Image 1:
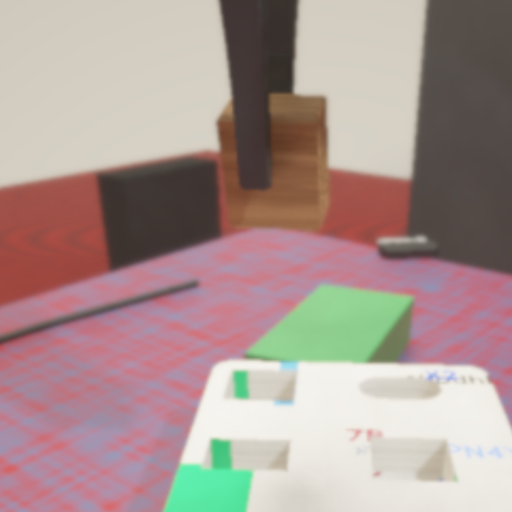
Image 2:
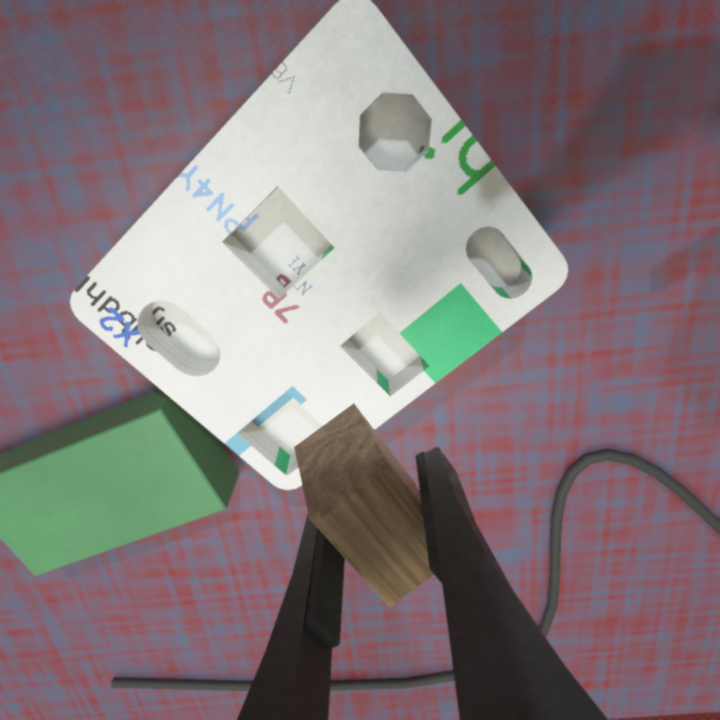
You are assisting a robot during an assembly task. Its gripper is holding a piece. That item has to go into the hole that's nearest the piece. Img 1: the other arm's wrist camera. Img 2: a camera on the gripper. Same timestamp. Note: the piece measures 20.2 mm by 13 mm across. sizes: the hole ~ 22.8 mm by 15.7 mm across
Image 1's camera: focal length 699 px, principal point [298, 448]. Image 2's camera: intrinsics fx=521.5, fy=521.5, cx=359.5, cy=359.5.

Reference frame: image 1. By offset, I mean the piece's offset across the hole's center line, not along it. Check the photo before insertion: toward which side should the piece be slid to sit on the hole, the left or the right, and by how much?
The left, 9.7 mm
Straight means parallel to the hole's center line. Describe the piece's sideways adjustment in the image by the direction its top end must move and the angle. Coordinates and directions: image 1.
Right, 4°
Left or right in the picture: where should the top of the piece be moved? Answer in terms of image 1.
Right
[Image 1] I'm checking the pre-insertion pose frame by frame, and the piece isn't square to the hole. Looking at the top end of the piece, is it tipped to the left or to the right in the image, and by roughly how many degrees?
To the left, about 4°
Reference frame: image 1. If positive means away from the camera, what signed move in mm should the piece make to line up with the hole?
-0.9 mm
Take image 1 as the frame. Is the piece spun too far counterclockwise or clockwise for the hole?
Clockwise
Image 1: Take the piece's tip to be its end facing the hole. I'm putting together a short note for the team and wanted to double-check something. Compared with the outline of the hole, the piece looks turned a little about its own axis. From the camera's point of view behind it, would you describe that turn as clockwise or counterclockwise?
Clockwise
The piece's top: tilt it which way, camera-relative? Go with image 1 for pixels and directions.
Away from the camera.
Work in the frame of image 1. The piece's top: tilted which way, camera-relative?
Toward the camera.
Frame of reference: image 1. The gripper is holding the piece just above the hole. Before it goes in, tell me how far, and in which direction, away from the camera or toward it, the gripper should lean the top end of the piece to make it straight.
14 degrees, away from the camera
